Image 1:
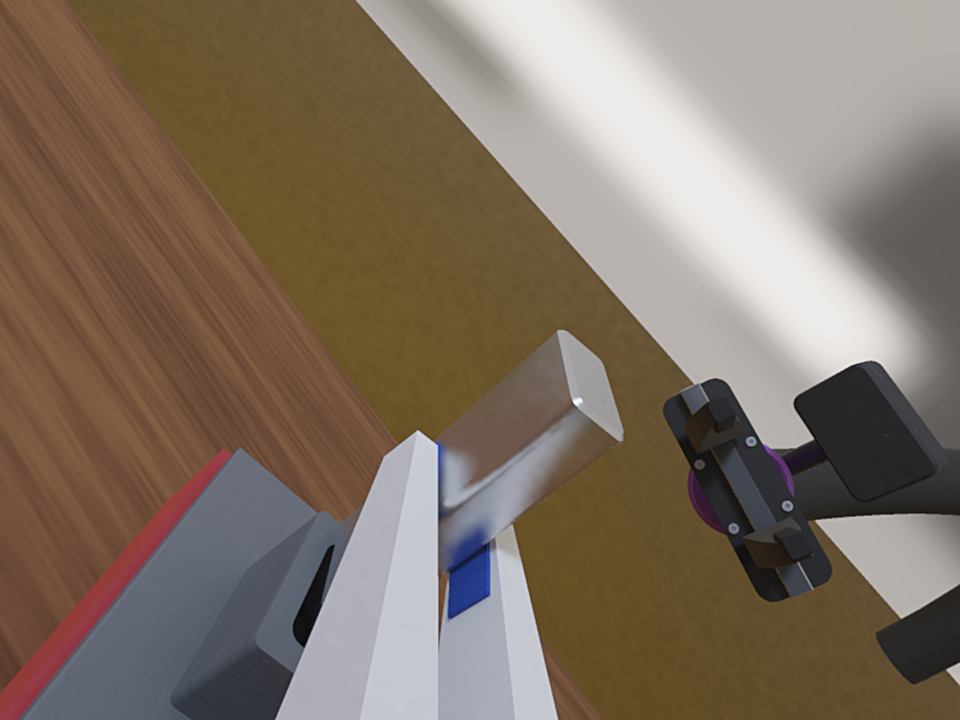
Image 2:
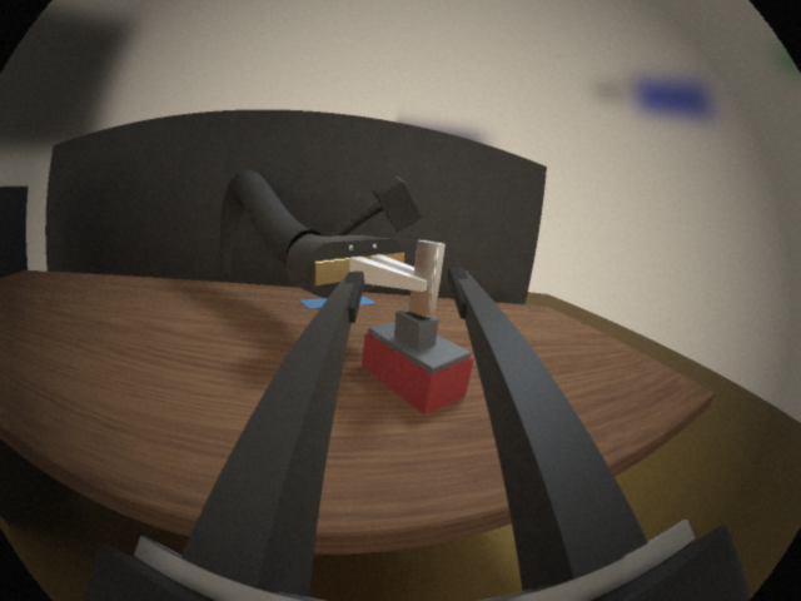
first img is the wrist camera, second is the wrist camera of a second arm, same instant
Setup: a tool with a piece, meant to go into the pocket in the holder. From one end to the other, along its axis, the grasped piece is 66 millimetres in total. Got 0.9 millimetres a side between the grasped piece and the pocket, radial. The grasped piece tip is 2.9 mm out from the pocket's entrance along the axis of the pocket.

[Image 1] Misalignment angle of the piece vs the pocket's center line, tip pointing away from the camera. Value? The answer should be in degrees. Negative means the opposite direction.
+2
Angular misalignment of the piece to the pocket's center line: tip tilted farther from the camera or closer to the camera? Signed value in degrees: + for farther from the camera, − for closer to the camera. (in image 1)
+2
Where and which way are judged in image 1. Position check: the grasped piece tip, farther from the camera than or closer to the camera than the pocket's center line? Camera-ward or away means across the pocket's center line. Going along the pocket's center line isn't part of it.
farther
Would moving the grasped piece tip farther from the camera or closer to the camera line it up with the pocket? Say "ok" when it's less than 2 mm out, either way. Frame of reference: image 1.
closer
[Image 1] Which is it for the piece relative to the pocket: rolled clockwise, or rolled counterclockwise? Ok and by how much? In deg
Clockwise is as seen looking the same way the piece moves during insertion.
counterclockwise, 9°
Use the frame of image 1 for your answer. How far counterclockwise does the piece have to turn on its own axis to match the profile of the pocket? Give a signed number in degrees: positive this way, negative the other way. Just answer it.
-9
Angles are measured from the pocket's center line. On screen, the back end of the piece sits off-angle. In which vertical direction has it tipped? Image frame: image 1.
Up
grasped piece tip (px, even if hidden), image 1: [352, 575]
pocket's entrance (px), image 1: [337, 603]
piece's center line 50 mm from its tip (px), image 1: [523, 435]
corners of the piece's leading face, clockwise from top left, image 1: [341, 524], [379, 546], [364, 633], [321, 610]
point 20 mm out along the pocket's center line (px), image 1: [405, 556]
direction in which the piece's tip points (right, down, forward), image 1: [-0.68, 0.62, 0.39]
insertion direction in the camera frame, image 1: [-0.72, 0.58, 0.38]
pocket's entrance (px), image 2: [416, 315]
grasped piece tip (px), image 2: [421, 314]
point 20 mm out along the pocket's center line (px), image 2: [418, 294]
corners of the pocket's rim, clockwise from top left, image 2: [402, 312], [413, 310], [431, 318], [420, 321]
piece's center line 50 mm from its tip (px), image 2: [428, 259]
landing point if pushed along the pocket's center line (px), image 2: [421, 317]
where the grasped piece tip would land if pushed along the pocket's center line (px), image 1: [343, 582]
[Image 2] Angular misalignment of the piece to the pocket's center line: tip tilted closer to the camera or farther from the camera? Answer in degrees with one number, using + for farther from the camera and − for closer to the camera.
-3
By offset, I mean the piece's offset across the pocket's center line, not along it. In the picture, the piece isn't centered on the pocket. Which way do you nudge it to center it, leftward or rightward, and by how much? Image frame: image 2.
Leftward, 4.0 mm
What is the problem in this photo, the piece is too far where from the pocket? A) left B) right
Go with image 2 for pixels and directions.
B
